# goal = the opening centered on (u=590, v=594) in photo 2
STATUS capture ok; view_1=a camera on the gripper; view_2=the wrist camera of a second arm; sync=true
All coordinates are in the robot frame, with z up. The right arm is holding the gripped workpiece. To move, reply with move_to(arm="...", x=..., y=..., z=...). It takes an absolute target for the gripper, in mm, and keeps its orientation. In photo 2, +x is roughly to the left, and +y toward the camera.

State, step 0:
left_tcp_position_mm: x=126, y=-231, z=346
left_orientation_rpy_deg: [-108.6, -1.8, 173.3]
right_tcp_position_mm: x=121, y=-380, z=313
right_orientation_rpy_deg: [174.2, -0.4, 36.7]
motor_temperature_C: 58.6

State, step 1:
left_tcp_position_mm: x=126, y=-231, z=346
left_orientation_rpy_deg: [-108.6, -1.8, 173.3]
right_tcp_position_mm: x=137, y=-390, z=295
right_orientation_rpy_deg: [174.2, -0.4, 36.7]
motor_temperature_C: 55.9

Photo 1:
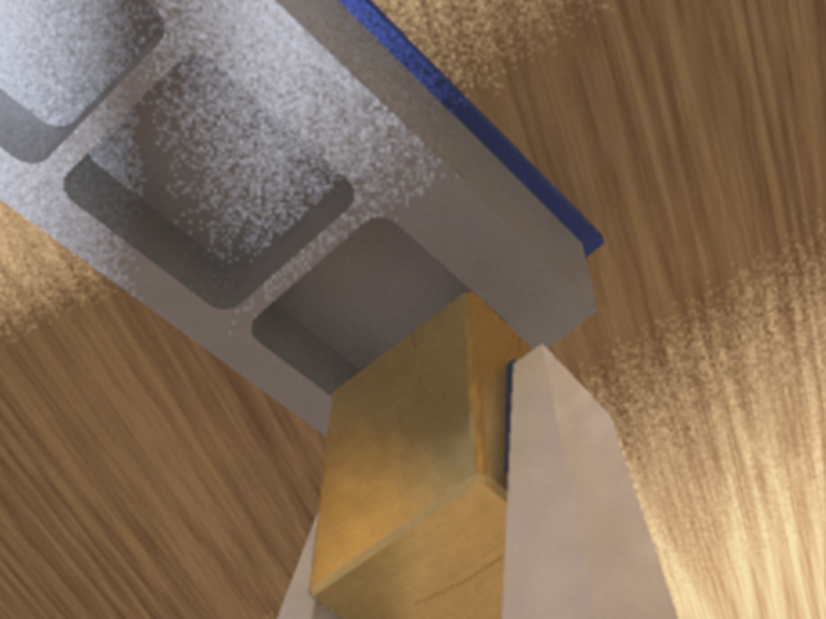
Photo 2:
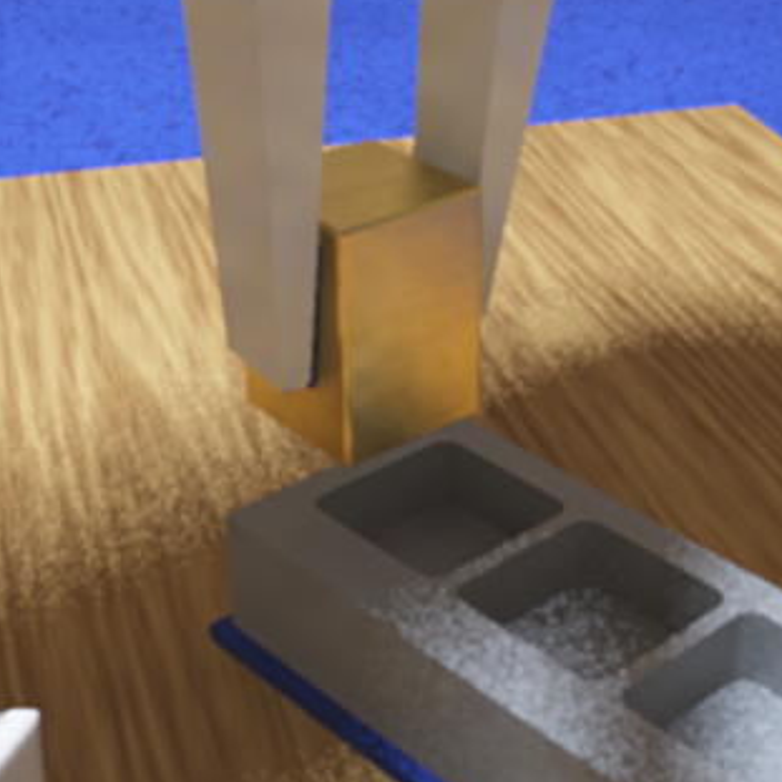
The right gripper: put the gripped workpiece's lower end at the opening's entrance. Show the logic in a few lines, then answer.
Now at x=137, y=-390, z=295
Move by x=-34, y=28, z=-19
x: 137 - 34 = 103
y: -390 + 28 = -362
z: 295 - 19 = 276
=> move_to(arm="right", x=103, y=-362, z=276)

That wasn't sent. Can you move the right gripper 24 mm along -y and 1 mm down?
move_to(arm="right", x=137, y=-414, z=294)
